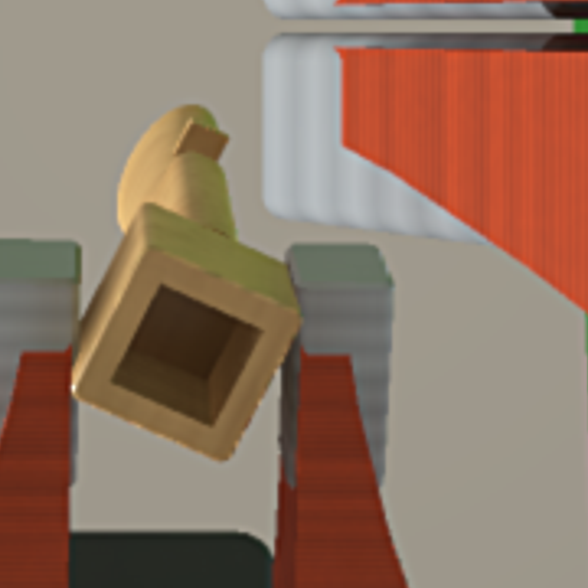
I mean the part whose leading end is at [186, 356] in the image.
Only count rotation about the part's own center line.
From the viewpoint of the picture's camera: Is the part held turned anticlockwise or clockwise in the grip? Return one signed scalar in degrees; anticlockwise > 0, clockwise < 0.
-25
